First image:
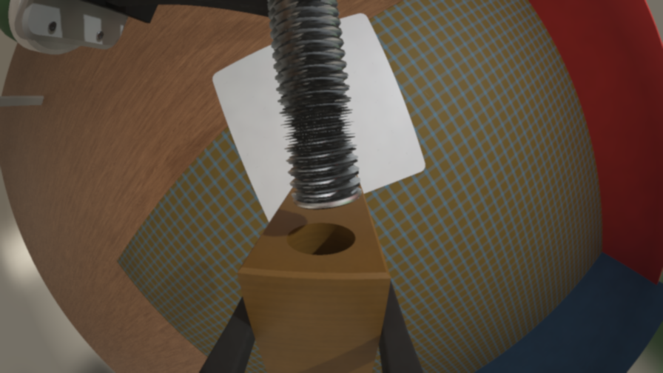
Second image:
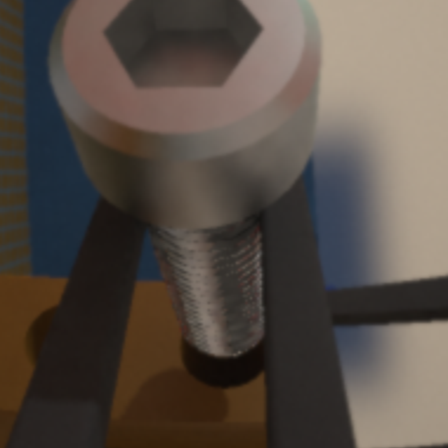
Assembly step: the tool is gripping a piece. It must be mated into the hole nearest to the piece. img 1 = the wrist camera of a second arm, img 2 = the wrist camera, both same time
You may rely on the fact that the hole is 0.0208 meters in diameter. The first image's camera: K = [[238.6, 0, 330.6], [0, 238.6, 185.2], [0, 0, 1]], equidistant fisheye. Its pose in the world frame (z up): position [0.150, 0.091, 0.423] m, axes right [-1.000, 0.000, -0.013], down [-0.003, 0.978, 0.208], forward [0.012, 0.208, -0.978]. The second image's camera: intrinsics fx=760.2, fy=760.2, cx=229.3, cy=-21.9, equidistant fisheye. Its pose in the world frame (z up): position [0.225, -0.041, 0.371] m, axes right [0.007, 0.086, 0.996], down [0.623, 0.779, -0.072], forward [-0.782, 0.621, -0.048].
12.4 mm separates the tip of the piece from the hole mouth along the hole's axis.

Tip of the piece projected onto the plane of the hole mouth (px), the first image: [327, 237]
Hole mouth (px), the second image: [225, 346]

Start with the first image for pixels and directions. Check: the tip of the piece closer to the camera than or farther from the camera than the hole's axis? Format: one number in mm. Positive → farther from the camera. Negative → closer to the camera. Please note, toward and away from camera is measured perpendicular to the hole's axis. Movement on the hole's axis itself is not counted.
0
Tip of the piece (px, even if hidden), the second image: [224, 315]
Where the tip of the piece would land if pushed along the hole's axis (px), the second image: [225, 338]
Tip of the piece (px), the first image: [327, 198]
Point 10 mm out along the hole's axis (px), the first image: [320, 205]
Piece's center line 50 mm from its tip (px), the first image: [305, 23]
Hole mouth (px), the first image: [320, 236]
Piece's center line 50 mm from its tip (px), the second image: [208, 213]
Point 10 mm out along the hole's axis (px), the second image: [224, 328]
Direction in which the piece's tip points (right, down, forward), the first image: [0.12, 0.96, 0.24]

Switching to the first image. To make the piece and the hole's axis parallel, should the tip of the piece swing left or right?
Left

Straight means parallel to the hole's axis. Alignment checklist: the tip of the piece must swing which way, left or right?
left

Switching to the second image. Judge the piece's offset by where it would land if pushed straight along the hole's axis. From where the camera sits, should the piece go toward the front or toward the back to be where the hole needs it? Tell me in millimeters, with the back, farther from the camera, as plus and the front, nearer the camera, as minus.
-2 mm

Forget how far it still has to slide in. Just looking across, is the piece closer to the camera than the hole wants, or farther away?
farther away

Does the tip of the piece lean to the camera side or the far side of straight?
It leans to the far side, by 7.0°.
